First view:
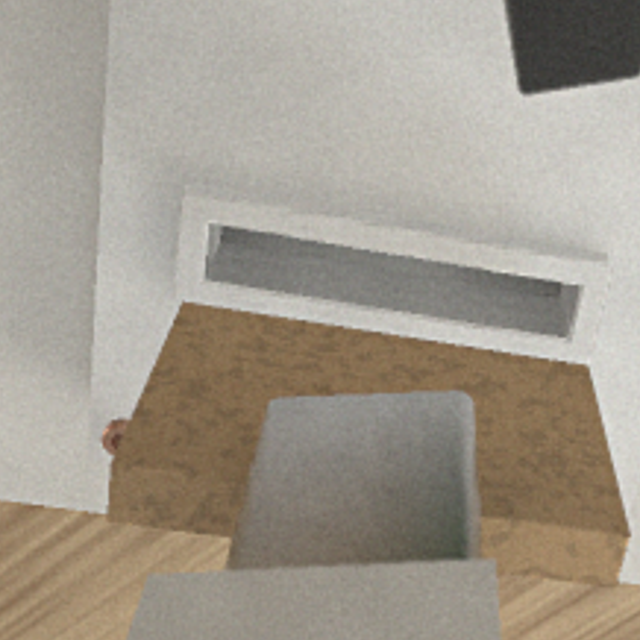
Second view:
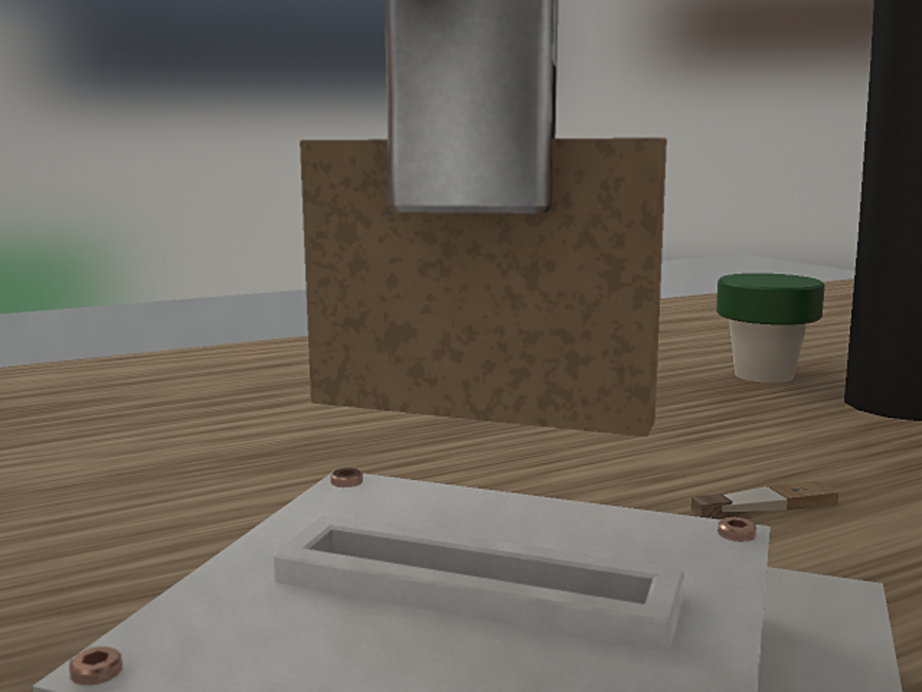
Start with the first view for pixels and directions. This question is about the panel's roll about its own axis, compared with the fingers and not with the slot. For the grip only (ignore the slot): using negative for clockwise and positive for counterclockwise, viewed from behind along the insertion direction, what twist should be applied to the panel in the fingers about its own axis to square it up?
12°
